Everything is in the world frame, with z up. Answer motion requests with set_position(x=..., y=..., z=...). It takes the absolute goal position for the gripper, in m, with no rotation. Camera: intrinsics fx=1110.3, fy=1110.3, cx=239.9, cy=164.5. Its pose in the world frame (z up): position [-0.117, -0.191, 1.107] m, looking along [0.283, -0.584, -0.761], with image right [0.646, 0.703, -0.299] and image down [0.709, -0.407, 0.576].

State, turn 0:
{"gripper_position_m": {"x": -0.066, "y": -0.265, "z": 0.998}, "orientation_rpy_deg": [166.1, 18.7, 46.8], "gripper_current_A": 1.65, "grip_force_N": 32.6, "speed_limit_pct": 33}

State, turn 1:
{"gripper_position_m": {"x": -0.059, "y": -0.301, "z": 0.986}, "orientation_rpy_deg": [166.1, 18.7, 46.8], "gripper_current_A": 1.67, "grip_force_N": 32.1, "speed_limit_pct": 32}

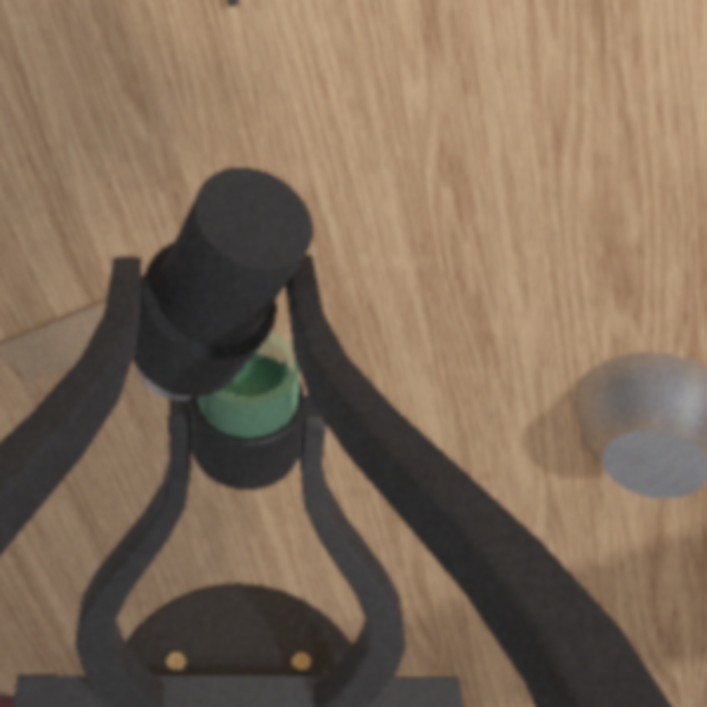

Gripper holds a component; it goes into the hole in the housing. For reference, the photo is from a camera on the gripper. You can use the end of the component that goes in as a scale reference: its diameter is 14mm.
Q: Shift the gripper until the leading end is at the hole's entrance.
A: set_position(x=-0.046, y=-0.299, z=0.975)

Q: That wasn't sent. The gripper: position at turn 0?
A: {"x": -0.066, "y": -0.265, "z": 0.998}
